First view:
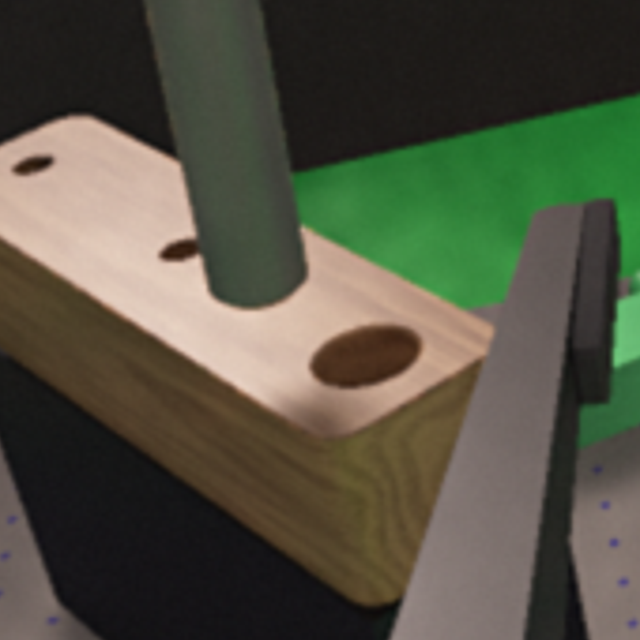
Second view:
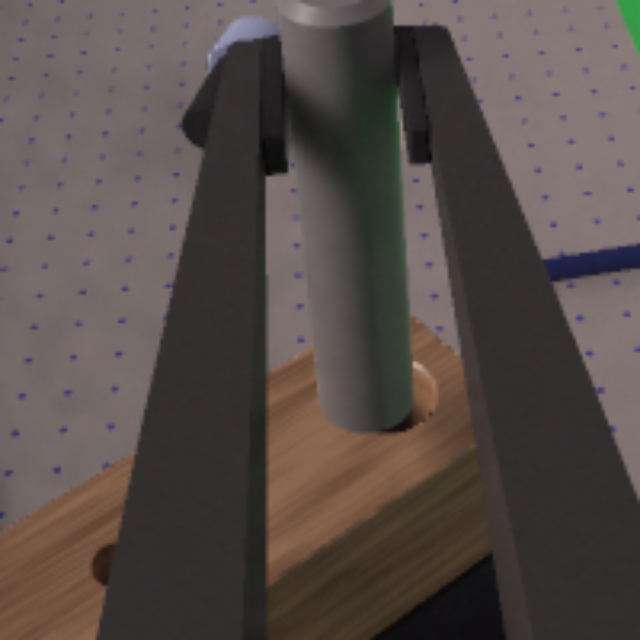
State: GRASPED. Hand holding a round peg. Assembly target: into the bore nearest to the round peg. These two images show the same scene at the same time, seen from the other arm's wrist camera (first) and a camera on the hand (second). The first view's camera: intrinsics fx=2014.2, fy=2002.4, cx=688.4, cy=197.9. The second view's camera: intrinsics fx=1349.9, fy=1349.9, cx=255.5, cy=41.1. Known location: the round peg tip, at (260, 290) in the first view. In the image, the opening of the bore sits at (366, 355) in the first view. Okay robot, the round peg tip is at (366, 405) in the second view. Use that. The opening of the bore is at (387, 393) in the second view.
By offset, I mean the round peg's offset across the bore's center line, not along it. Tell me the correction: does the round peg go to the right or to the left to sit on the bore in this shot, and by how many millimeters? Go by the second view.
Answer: To the right, 2.9 millimeters
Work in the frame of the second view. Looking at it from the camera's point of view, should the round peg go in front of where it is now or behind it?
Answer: behind
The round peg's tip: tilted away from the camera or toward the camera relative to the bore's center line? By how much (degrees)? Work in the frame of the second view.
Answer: 3.2° toward
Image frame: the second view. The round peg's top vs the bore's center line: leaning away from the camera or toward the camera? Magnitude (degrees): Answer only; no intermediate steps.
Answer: 3.2° away
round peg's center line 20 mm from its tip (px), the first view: (232, 150)
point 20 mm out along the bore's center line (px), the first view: (333, 221)
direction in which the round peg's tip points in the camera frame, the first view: [0.07, 0.87, 0.49]
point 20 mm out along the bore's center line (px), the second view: (379, 293)
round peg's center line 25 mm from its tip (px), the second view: (355, 259)
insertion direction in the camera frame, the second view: [0.10, 0.83, 0.55]
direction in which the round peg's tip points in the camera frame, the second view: [0.10, 0.86, 0.51]
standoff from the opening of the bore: 10.7 mm
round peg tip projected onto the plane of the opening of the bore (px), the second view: (371, 457)
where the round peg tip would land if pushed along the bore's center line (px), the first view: (279, 359)
